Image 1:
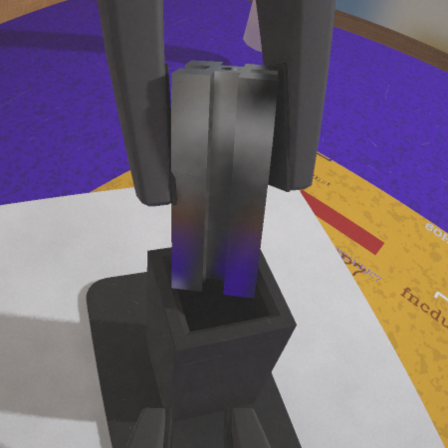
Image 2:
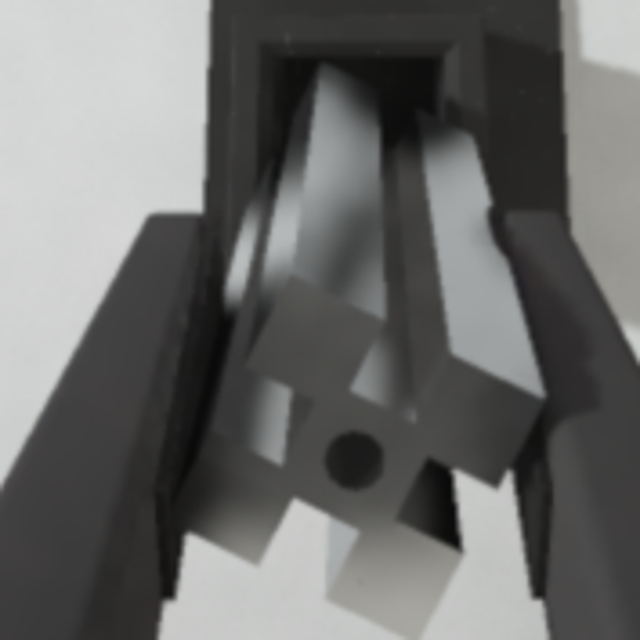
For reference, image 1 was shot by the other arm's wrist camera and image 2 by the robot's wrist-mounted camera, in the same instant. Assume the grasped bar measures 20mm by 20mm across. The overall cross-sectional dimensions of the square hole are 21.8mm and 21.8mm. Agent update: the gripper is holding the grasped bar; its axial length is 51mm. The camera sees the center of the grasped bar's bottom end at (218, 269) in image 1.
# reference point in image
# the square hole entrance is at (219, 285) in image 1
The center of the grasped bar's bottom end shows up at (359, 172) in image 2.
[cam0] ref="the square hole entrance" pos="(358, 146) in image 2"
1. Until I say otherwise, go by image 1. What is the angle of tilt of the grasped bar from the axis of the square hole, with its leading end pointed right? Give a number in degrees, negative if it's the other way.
+7

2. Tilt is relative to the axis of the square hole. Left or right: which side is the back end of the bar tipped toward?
Left

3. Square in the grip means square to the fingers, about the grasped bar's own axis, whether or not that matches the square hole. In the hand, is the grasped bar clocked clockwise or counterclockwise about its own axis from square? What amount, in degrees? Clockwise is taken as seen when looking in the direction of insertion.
Clockwise, 27°

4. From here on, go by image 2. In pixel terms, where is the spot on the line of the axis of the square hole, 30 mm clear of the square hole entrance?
(358, 177)

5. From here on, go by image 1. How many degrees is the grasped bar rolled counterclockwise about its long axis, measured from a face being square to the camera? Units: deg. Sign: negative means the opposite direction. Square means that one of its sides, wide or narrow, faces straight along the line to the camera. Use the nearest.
-6

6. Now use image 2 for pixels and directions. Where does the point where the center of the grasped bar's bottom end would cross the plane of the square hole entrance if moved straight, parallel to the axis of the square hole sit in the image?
(359, 168)

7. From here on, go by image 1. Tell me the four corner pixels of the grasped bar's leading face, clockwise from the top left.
(187, 244), (258, 253), (254, 298), (171, 287)

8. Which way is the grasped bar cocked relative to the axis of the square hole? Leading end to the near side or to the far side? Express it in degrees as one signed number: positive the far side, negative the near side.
-14

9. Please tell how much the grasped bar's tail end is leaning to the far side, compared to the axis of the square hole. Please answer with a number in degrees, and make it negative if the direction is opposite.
+14

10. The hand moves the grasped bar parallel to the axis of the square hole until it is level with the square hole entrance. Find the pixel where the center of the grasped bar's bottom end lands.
(216, 278)

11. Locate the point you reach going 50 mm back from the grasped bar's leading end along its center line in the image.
(229, 72)

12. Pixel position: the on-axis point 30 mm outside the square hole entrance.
(238, 199)

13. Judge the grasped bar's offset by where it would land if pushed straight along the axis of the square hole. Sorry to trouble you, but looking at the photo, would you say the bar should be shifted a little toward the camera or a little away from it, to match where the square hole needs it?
toward

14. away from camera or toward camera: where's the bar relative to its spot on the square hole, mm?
away from camera, 2.3 mm

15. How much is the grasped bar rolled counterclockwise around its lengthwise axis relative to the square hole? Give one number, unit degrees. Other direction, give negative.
-27

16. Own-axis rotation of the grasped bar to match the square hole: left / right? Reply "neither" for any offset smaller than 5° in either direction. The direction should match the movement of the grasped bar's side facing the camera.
Right

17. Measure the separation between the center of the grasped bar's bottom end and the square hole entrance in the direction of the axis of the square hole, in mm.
3.7 mm

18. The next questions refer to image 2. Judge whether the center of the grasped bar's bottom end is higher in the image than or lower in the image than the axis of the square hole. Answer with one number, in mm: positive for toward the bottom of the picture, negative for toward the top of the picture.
+2.6

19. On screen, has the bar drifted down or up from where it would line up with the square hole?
Down

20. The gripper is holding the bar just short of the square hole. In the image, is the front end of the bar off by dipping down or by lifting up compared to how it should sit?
up

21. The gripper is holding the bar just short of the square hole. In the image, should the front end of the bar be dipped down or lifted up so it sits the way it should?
down
